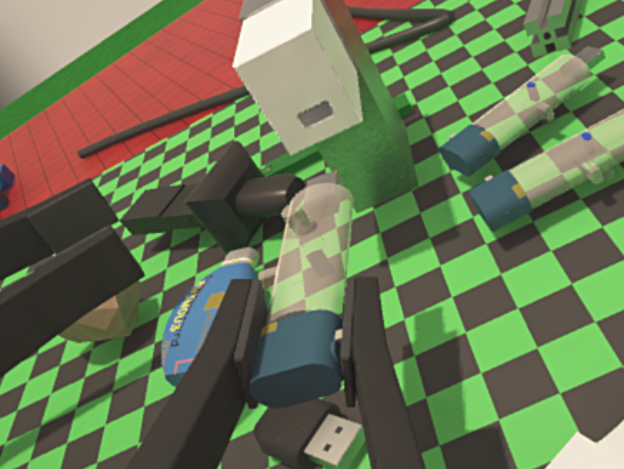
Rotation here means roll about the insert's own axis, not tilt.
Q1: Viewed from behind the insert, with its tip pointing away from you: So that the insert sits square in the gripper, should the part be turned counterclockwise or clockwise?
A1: clockwise

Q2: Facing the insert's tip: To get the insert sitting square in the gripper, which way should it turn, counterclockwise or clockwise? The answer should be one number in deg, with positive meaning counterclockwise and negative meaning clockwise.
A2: 21

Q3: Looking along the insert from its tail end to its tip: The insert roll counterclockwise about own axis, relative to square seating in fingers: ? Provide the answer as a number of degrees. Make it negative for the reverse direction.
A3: 21
